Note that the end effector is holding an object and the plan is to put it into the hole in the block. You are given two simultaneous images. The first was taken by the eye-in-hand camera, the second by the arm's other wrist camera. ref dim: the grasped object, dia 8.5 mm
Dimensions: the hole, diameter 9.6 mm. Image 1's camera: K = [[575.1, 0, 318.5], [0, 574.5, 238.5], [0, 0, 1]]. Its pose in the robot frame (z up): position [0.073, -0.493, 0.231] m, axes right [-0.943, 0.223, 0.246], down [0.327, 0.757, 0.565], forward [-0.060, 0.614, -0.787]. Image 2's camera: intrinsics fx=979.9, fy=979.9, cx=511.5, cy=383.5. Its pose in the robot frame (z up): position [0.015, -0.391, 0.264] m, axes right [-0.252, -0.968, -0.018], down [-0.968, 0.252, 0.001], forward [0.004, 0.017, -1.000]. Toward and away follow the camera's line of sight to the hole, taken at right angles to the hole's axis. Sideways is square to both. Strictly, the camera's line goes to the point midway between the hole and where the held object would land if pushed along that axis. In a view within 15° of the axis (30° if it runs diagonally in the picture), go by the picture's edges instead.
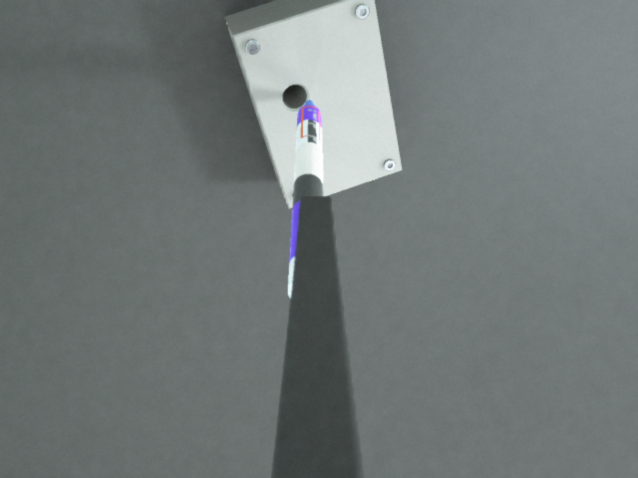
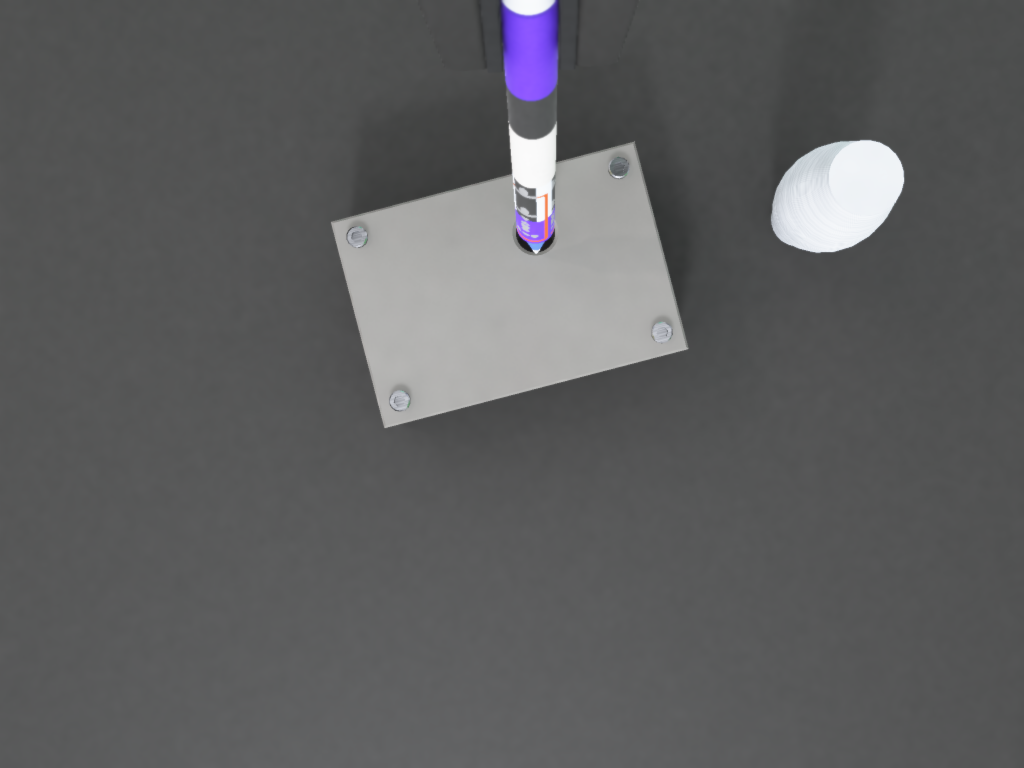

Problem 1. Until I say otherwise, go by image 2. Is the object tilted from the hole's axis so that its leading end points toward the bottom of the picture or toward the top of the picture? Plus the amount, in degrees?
14° down
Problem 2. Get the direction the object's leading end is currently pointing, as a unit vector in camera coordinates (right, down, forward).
[0.03, 0.24, 0.97]
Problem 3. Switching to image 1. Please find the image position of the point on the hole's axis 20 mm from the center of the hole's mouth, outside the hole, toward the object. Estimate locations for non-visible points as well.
(307, 118)
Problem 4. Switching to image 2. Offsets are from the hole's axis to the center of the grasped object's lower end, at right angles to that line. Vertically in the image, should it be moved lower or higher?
Higher
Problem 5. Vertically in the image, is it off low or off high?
Low
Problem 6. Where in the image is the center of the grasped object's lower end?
(536, 251)
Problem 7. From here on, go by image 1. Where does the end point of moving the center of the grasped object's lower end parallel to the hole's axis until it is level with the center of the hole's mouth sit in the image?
(308, 96)
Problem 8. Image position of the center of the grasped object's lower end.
(309, 98)
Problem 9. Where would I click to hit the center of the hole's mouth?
(295, 97)
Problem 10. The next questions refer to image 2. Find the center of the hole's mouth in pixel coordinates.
(535, 232)
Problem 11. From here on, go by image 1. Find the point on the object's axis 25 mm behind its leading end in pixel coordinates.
(309, 127)
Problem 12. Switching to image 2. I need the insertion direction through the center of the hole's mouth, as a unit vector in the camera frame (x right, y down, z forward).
[0.02, 0.00, 1.00]
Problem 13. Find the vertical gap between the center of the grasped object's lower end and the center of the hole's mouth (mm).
2.5
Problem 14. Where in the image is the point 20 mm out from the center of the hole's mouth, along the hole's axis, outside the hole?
(536, 218)
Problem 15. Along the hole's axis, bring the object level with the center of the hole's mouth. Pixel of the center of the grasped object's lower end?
(536, 253)
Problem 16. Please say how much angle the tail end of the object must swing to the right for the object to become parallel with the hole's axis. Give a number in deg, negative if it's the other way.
1
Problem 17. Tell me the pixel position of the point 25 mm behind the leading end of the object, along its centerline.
(535, 209)
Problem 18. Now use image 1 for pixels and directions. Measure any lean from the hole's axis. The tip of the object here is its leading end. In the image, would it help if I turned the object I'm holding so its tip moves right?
No
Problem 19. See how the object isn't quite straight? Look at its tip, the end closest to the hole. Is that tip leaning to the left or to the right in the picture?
Right
